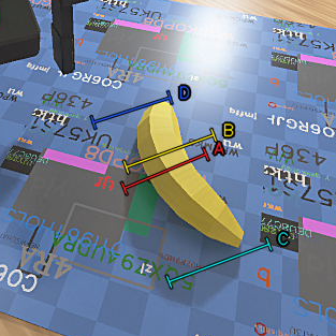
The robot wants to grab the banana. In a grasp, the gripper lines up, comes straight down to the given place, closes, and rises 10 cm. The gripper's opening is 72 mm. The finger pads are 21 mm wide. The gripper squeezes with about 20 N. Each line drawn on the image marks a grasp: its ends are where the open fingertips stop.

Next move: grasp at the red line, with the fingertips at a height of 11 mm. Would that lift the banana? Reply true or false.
true
